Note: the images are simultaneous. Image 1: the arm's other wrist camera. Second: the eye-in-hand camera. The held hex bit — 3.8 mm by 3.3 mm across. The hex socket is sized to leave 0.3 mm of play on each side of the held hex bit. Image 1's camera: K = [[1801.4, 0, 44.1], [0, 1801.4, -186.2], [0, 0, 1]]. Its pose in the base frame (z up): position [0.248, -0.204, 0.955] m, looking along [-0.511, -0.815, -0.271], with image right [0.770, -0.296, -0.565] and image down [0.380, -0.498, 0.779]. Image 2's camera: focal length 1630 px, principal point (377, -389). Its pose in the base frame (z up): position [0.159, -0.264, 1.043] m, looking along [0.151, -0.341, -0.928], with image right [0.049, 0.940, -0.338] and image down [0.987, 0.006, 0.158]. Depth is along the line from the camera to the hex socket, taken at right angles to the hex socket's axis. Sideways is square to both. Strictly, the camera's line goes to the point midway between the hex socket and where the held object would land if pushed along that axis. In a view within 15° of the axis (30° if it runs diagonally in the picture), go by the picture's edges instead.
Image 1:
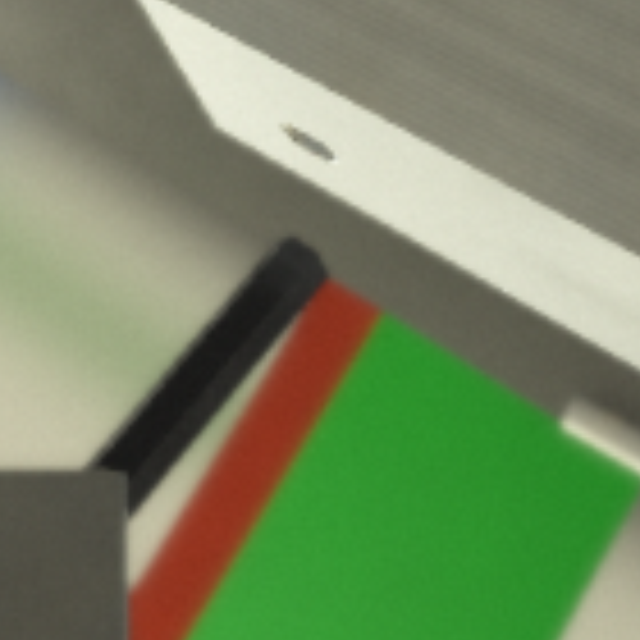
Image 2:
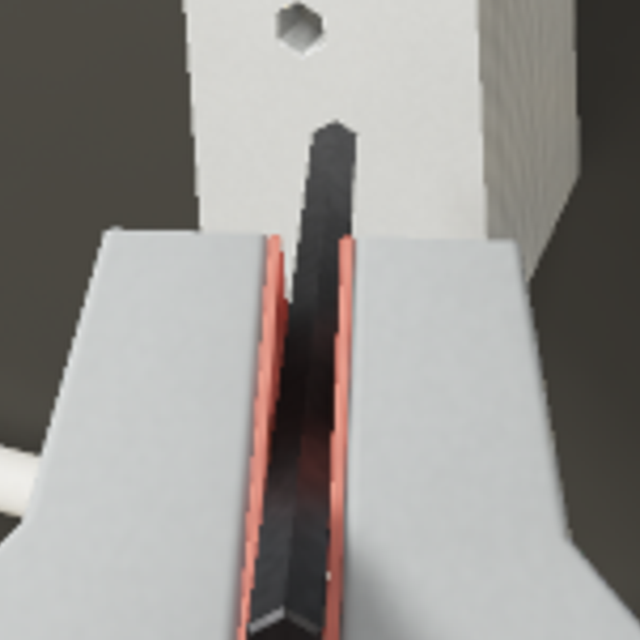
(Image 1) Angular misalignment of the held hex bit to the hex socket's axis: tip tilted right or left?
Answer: Right
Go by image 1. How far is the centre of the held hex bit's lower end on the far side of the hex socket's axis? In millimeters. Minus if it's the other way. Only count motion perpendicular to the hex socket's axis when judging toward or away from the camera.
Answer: -6.8
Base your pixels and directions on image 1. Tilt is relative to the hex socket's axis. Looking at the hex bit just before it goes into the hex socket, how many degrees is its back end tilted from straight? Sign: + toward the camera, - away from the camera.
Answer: +17°
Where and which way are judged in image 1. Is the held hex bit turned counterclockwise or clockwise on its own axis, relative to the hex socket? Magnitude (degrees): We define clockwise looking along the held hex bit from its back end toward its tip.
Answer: 4° clockwise
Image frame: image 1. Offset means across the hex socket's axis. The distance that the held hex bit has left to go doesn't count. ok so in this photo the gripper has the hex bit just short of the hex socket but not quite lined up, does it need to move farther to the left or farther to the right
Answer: farther to the left
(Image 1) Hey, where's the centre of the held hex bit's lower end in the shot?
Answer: (304, 256)
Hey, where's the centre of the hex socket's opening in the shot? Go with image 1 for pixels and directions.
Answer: (310, 144)
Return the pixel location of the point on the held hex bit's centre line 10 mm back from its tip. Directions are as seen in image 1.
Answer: (202, 379)
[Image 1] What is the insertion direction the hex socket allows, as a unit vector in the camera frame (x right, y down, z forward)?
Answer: [0.56, -0.78, 0.27]
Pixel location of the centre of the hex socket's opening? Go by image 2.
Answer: (299, 29)
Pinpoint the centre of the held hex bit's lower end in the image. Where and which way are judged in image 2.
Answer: (334, 143)
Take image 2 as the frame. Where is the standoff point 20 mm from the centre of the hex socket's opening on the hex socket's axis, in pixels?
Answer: (186, 147)
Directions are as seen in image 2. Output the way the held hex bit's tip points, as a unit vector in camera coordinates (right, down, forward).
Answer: [0.02, -0.12, 0.99]
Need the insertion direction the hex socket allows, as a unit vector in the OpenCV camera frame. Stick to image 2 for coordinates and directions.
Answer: [0.34, -0.16, 0.93]
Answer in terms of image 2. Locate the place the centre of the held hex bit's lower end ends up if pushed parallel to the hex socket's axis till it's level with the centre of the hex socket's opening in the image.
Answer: (368, 100)
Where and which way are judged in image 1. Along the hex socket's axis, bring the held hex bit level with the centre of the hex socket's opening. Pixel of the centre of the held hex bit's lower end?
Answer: (368, 154)
